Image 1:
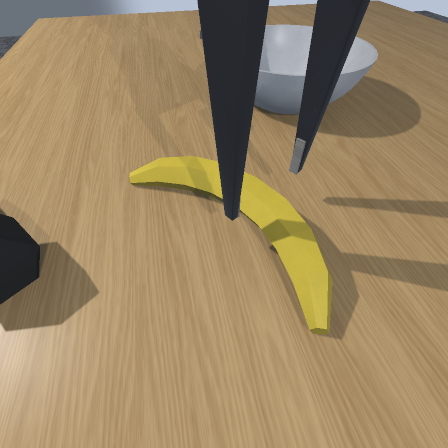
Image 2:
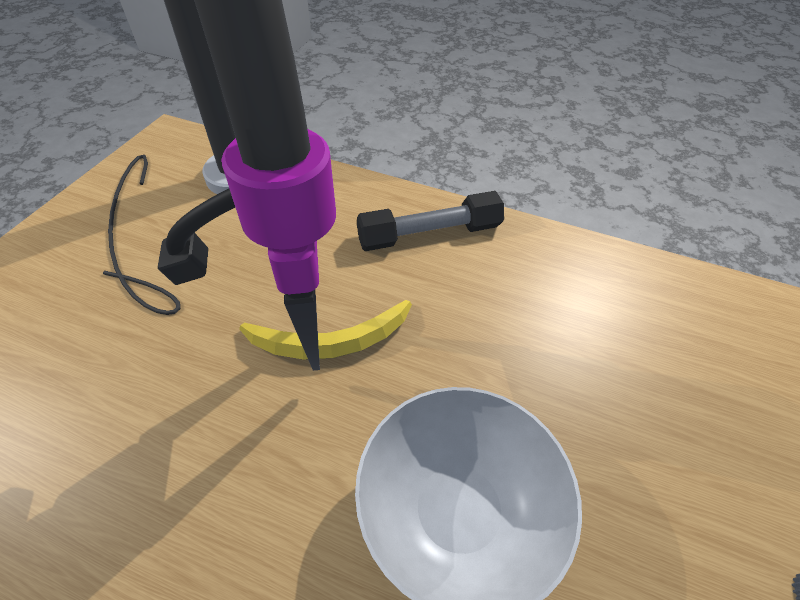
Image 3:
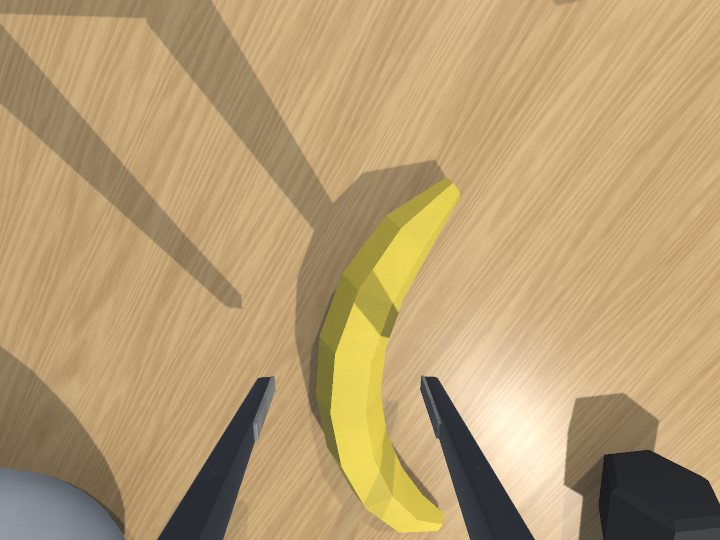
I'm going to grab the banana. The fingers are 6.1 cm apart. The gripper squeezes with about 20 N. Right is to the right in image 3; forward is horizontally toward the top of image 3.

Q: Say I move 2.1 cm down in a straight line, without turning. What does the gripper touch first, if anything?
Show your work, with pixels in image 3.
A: Path of the gripper's tip: (348, 382) to (348, 356)
Height above the table: 2.7 cm to 0.6 cm
Nothing is in the way.
Answer: Nothing
